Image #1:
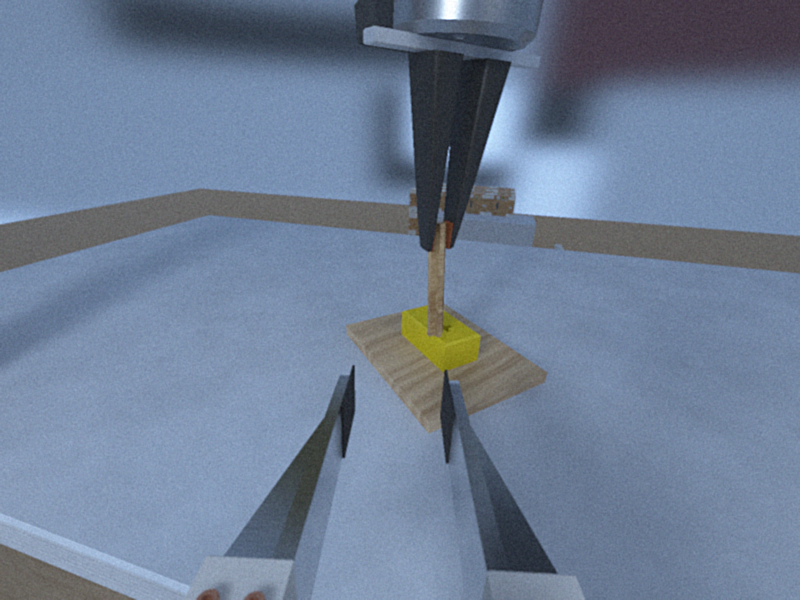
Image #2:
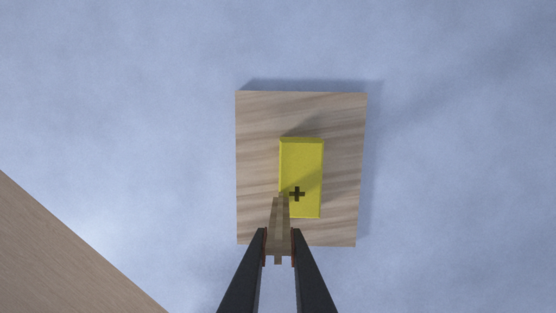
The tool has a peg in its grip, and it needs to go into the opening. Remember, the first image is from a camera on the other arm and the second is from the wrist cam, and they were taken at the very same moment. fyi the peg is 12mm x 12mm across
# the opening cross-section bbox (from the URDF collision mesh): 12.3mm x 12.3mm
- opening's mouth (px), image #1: (444, 327)
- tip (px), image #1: (435, 333)
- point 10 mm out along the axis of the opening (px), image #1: (445, 316)
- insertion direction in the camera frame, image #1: [-0.03, 0.90, 0.43]
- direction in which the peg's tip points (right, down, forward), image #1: [0.02, 0.92, 0.39]
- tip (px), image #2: (280, 199)
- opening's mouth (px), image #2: (297, 193)
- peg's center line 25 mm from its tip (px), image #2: (280, 209)
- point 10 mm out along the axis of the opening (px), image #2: (297, 198)
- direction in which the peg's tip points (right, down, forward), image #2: [0.03, -0.12, 0.99]
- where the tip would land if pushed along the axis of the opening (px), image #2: (280, 199)
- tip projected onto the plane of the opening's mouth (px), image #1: (435, 334)
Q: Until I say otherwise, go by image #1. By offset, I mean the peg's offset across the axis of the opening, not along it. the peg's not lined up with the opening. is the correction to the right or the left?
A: to the right
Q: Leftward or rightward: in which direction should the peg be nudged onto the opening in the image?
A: Rightward
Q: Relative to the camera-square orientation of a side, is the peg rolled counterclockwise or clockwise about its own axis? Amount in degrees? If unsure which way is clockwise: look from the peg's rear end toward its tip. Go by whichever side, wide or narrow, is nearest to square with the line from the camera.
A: Unclear from this view: somewhere between 11° counterclockwise and 41° counterclockwise. A closer look or another angle would help.
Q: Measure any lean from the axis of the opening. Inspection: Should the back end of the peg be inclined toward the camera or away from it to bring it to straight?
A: The back end should be inclined 3° toward the camera.
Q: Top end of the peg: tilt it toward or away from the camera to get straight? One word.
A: toward
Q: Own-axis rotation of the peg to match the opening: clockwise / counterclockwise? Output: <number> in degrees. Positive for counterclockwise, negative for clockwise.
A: 0
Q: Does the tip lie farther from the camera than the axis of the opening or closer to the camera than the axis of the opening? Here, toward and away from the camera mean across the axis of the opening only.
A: closer
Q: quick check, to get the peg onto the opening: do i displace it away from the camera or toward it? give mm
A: away from the camera, 11.3 mm
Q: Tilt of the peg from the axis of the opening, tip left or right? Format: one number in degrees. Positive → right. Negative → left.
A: +3
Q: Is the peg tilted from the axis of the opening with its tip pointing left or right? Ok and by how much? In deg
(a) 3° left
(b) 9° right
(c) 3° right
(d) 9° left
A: c
